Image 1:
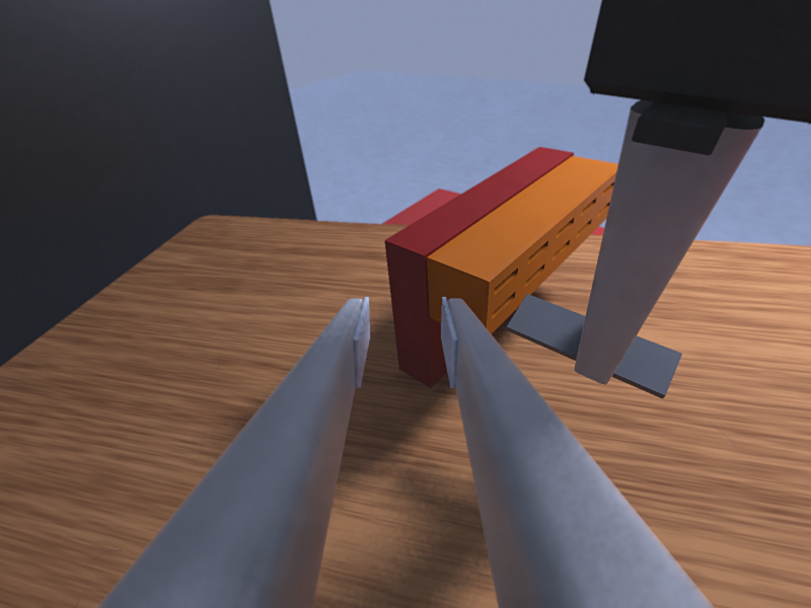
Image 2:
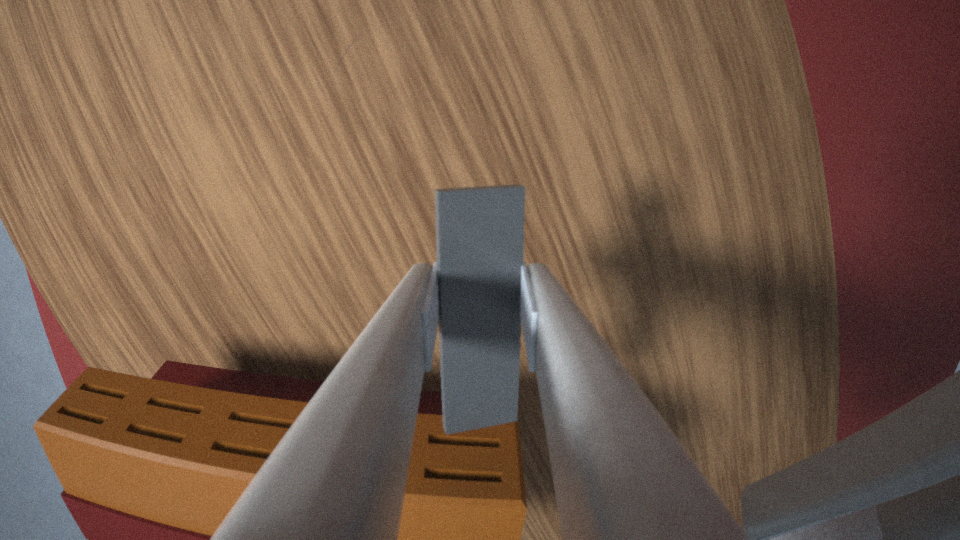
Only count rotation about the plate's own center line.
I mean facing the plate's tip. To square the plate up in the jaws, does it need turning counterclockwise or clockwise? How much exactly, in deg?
Counterclockwise, 18 deg

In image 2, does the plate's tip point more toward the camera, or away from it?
Away
